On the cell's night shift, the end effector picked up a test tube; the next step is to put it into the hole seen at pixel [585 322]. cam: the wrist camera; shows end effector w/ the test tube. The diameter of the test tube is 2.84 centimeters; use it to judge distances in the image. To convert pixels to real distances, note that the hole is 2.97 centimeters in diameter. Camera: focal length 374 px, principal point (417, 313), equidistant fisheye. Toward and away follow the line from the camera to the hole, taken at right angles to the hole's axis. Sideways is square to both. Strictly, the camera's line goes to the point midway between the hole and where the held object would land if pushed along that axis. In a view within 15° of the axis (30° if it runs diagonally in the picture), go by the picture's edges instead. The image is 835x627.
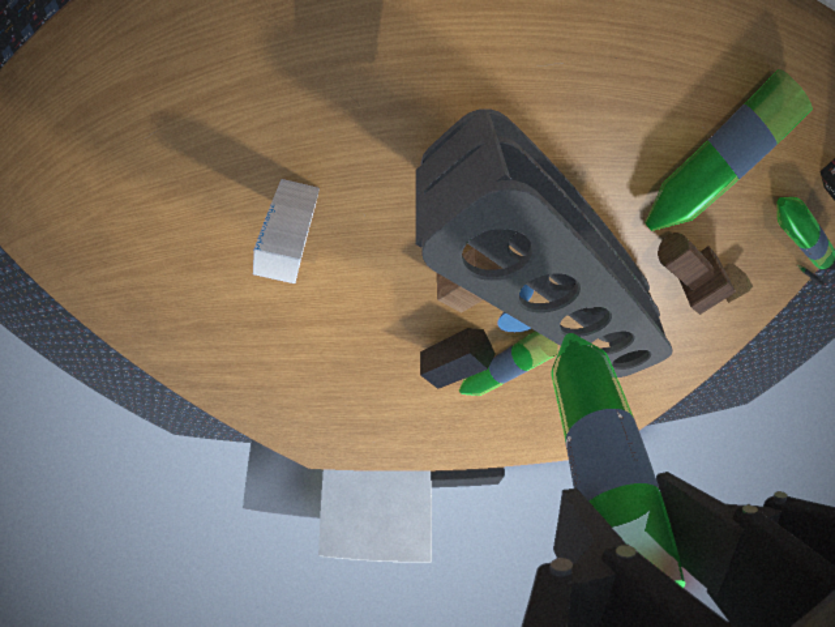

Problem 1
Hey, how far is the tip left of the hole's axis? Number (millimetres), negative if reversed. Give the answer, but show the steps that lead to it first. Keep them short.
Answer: Tip at (570, 338), hole at (585, 322)
Gap along the axis ≈ 14.1 mm
Pushed straight in, it lands at (564, 315)
Its miss has a component of 18.4 px left
Scale that way ≈ 1.79 px/mm
Offset = 18.4 / 1.79 = 10.3 mm
Answer: 10.3
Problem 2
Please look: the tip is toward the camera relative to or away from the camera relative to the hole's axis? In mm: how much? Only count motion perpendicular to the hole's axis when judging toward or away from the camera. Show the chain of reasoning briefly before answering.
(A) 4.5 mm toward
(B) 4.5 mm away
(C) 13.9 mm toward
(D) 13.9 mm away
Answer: Tip at (570, 338), hole at (585, 322)
Gap along the axis ≈ 14.1 mm
Pushed straight in, it lands at (564, 315)
Its miss has a component of 12.4 px toward the camera
Scale that way ≈ 0.89 px/mm
Offset = 12.4 / 0.89 = 13.9 mm
Answer: C
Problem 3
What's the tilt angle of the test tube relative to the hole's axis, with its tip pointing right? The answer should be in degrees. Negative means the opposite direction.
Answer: -5
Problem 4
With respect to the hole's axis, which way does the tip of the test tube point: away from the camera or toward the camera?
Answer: away
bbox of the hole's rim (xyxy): [560, 307, 610, 336]
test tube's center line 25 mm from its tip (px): (580, 369)
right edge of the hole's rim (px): (610, 316)
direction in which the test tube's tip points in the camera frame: [0.13, -0.51, 0.85]
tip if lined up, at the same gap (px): (591, 345)
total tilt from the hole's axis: 27°
